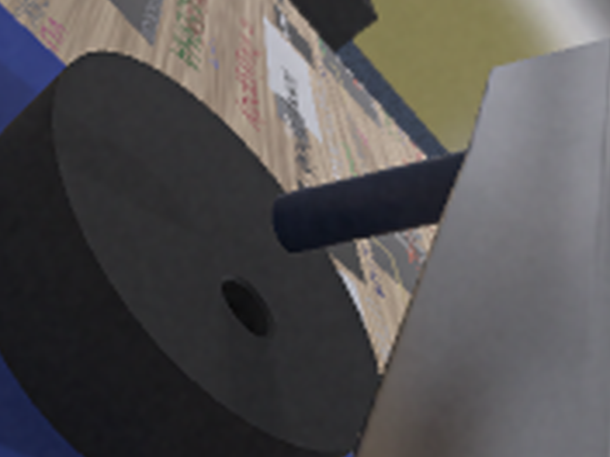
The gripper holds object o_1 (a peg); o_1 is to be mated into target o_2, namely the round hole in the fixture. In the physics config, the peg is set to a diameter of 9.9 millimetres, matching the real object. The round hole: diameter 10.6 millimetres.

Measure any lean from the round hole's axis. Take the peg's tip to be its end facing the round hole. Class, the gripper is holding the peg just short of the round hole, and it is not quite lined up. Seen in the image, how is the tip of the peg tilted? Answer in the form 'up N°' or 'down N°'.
up 21°
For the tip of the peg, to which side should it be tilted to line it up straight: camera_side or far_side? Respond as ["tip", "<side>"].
["tip", "camera_side"]
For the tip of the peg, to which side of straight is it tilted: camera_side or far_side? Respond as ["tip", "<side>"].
["tip", "far_side"]
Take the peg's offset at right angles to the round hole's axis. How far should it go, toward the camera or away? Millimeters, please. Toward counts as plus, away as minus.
+11.4 mm
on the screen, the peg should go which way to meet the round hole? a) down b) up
a
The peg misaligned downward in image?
No
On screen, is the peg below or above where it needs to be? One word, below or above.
above
